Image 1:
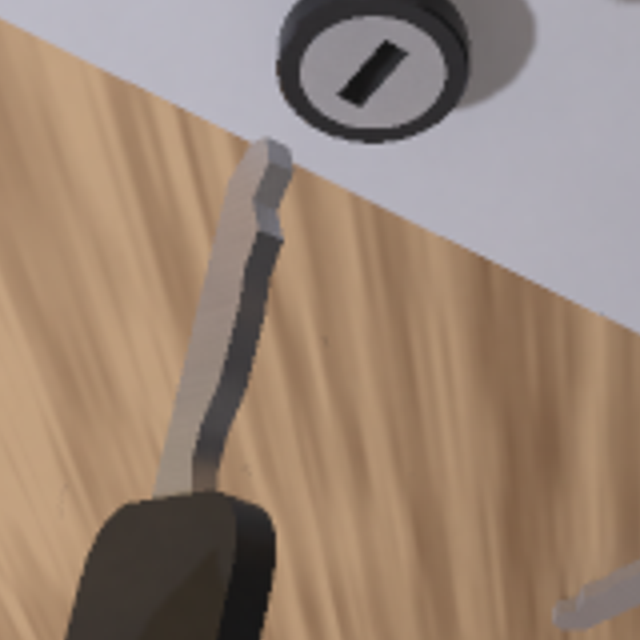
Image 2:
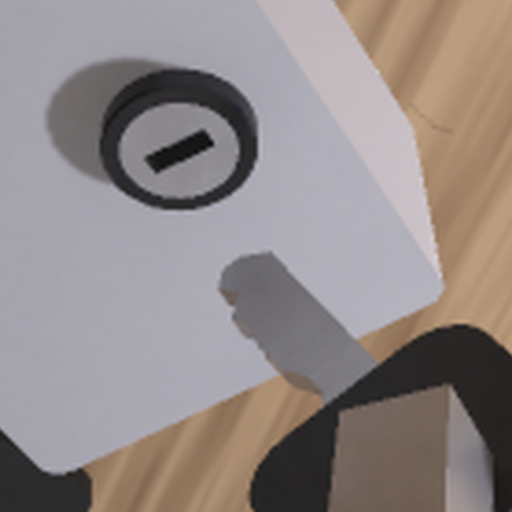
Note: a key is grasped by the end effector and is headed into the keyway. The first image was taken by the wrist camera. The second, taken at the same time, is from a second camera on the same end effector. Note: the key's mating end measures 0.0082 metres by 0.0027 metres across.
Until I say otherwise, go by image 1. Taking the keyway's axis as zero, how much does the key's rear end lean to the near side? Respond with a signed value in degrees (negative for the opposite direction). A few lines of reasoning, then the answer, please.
If it were straight, the key would be seen about 42° from end-on
It's seen about 65° from end-on
Its rear end leans 65 - 42 = 23° to the far side, so its leading end points to the near side
So: -23
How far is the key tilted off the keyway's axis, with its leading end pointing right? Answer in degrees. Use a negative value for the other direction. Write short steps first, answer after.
Leading end at (270, 145)
30 mm back along its center line: (196, 460)
If it were straight, that would be at (250, 401)
The difference has a component of 57.2 px left
At about 12.28 px/mm, that's 57.2 / 12.28 = 4.7 mm
Its rear end leans asin(4.7 / 30) = 9° that way, so its leading end points right
So: +9
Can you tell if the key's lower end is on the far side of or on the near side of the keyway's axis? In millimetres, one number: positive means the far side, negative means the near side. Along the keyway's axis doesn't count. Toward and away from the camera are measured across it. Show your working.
Image 1: leading end at (270, 145), keyway at (372, 74)
Image 2: leading end at (237, 271), keyway at (179, 151)
Let g be the gap along the axis, d the offset away from image 1's camera, and s the offset to the right in image 1
s ≈ -9.3 mm
In image 1 it looks 6.5 mm out along the axis: 0.63 g + 0.78 d + 0.04 s = 6.5
In image 2 it looks 13.8 mm out along the axis: 0.59 g - 0.73 d - 0.36 s = 13.8
Solving: g = 14.3 mm, d = -2.8 mm
So: -2.8
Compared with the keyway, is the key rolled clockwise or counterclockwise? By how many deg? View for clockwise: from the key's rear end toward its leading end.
Clockwise, 4 degrees
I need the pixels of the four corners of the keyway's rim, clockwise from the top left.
(384, 39), (409, 52), (360, 107), (336, 95)
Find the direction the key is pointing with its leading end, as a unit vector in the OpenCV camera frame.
[0.23, -0.91, 0.36]
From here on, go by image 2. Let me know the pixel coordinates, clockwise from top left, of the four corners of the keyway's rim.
(142, 157), (204, 128), (216, 145), (155, 174)
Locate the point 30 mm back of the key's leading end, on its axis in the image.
(339, 385)
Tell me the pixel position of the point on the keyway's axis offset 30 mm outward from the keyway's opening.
(173, 319)
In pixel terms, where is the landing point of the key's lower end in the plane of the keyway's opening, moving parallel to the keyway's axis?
(235, 195)
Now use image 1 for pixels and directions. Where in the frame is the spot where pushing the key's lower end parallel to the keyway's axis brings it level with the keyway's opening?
(278, 47)
